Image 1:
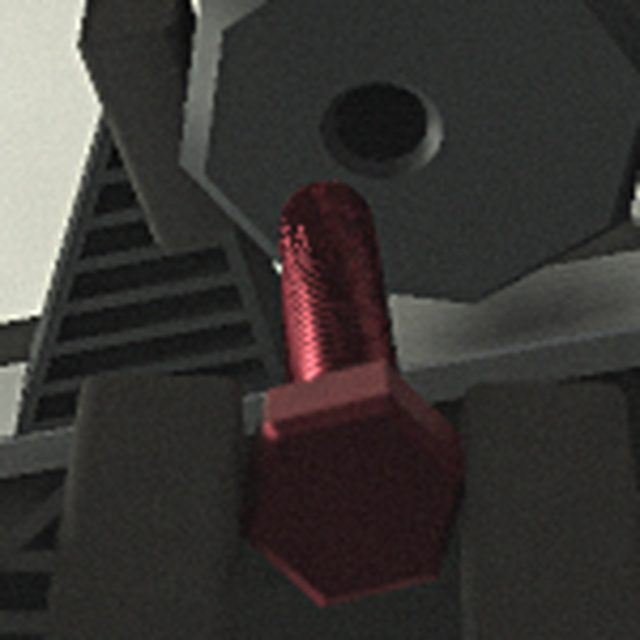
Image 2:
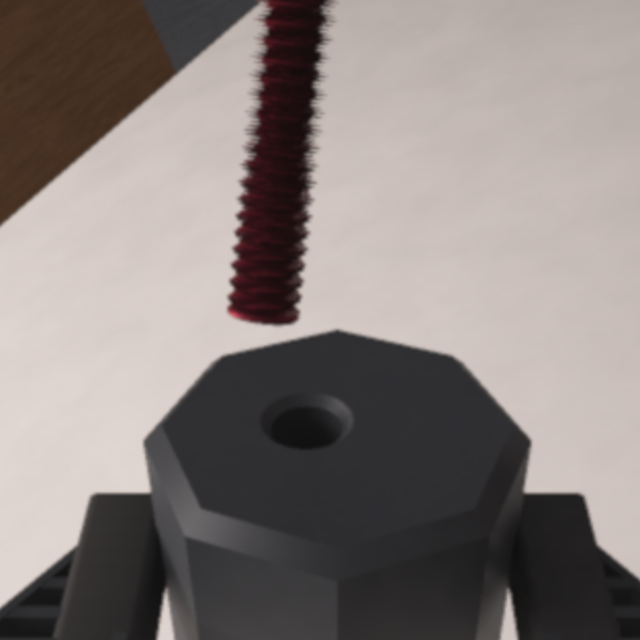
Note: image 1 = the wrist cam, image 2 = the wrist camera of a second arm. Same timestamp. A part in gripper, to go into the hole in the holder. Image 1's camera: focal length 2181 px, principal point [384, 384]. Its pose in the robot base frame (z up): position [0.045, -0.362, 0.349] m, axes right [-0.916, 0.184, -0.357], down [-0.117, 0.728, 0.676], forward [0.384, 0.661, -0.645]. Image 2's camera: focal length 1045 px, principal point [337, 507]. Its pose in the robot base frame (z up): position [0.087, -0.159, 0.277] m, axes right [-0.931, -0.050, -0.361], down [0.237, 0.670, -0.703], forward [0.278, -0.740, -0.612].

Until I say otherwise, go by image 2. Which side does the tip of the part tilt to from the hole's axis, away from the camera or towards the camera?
Towards
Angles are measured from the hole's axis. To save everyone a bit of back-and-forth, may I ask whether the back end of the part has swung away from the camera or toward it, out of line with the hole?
Away
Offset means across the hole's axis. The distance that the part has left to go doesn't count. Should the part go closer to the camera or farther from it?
Closer
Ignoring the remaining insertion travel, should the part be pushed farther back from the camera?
No.
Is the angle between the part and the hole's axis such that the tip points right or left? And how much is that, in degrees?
9° left
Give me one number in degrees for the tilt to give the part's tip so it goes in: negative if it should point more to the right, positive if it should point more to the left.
-9°
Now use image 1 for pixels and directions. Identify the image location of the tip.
[326, 224]
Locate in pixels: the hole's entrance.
[381, 130]
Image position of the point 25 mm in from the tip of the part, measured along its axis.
[336, 327]
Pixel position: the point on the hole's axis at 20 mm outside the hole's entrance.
[381, 277]
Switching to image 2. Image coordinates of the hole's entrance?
[306, 420]
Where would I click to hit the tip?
[262, 316]
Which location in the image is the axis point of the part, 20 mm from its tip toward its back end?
[284, 116]
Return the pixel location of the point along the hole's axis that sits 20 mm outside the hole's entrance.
[302, 261]
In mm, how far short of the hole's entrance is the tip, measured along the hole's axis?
13 mm
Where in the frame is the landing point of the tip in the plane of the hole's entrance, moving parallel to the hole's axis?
[268, 415]
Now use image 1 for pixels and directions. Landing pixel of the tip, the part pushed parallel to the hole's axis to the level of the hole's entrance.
[329, 131]
